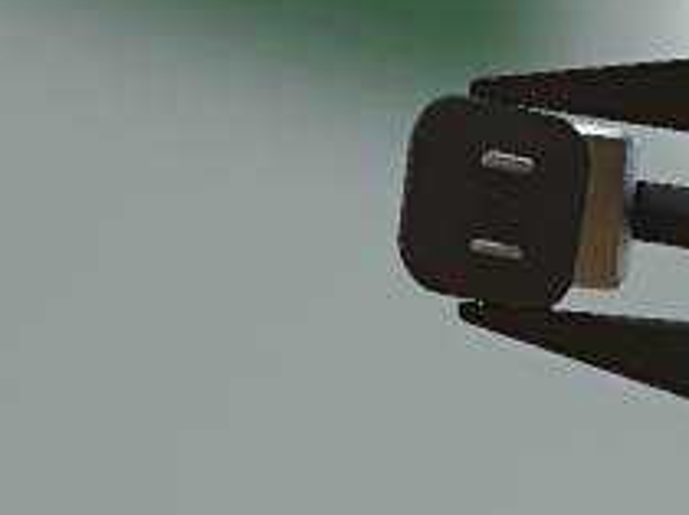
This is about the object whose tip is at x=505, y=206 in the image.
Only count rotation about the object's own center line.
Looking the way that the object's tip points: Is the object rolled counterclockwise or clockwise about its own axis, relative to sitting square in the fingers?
Counterclockwise
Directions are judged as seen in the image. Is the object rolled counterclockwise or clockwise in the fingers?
Clockwise
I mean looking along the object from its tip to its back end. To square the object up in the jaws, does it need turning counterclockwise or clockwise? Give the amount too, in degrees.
Counterclockwise, 4 deg
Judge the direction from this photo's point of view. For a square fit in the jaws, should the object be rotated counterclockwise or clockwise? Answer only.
Counterclockwise
